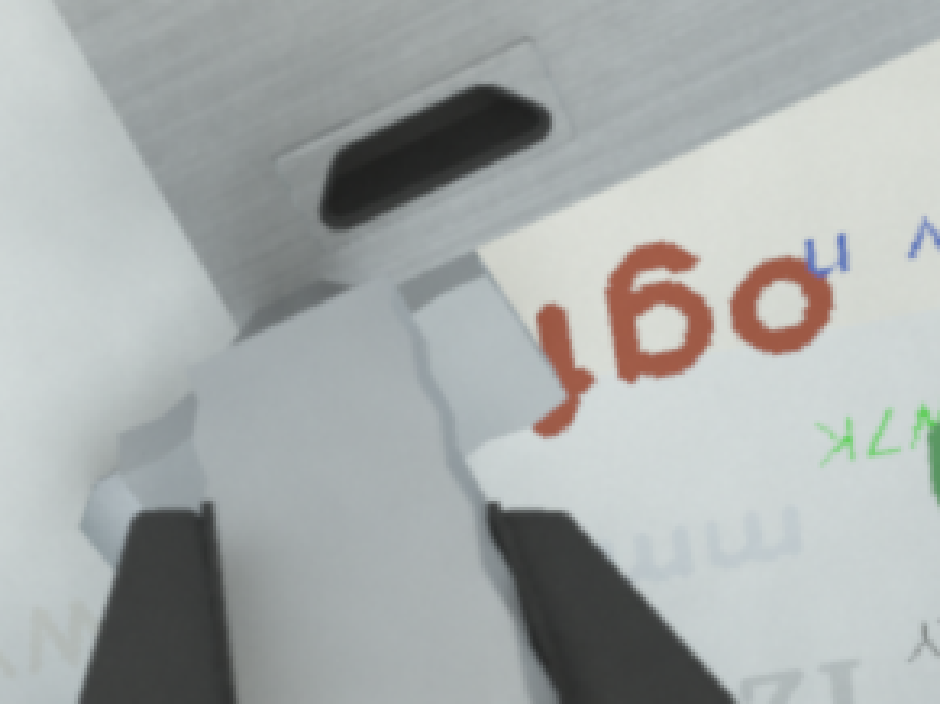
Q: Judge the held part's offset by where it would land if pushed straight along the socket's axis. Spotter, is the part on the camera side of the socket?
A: No
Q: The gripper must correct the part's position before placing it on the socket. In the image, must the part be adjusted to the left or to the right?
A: To the right
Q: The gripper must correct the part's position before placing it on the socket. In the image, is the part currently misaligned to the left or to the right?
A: To the left
